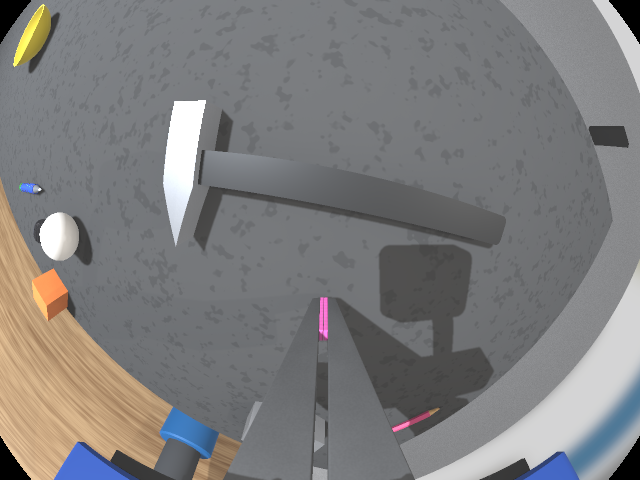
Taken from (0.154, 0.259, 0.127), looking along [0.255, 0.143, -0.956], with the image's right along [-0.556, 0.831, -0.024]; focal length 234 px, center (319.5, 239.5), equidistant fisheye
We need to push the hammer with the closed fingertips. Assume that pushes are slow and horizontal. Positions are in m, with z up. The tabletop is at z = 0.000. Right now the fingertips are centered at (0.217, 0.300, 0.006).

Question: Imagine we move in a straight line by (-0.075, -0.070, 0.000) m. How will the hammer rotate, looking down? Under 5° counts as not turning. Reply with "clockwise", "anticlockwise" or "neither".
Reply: anticlockwise

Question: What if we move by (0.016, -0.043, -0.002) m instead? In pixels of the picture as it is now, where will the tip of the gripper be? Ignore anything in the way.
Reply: (250, 282)

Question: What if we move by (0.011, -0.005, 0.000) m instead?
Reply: (307, 310)

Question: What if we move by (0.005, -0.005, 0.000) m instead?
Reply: (312, 304)
